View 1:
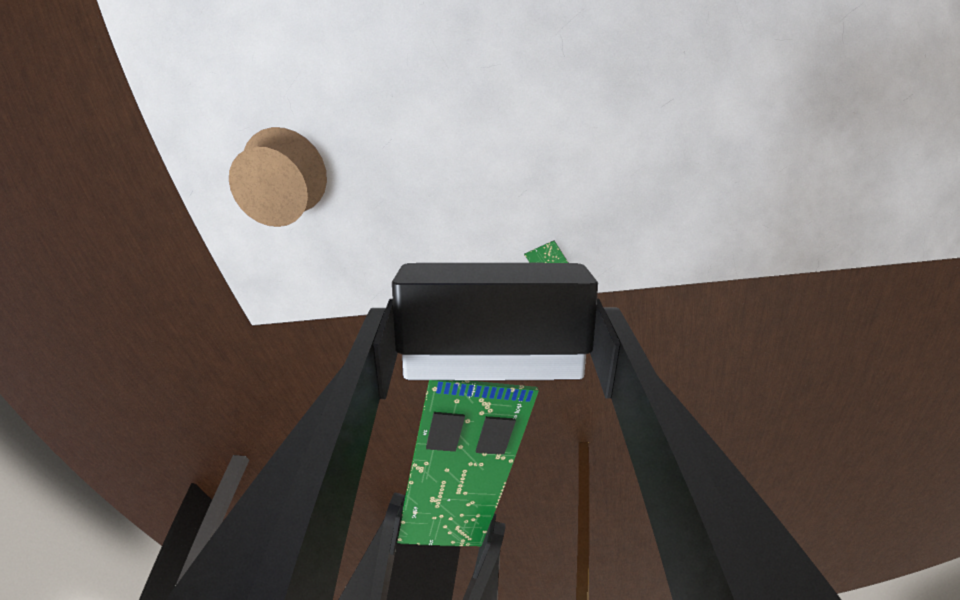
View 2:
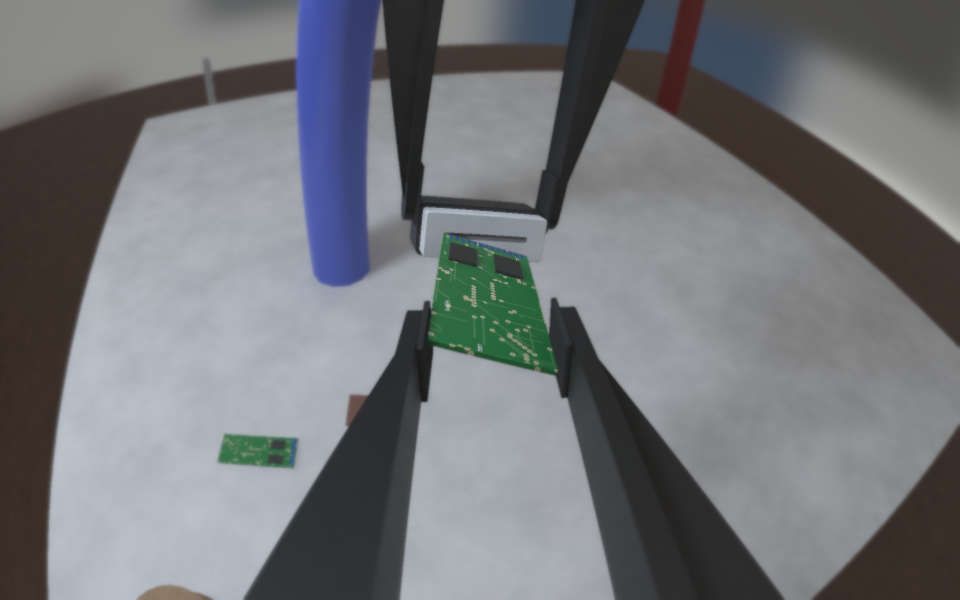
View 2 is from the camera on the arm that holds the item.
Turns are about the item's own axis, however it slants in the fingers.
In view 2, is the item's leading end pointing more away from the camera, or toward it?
Away

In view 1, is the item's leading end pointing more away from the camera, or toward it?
Toward

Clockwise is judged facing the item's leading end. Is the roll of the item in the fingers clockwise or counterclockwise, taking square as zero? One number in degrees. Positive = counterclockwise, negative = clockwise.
18
